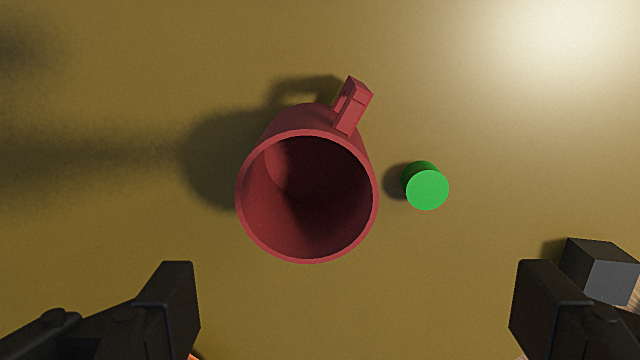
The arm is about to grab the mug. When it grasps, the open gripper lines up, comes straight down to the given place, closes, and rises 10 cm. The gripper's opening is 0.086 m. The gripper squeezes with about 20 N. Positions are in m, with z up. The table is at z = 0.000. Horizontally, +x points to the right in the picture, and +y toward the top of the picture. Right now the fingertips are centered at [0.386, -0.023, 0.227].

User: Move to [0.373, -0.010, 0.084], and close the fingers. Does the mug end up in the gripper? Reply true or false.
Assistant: true

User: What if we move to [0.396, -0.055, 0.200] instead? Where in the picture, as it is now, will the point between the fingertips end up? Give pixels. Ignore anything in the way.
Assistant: [372, 328]

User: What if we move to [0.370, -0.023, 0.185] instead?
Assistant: [303, 229]

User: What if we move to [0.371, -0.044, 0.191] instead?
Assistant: [303, 288]

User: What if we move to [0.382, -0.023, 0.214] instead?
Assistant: [337, 269]

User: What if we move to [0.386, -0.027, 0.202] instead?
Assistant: [348, 261]

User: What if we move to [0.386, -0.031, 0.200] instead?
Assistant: [348, 269]

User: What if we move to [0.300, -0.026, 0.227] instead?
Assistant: [43, 301]
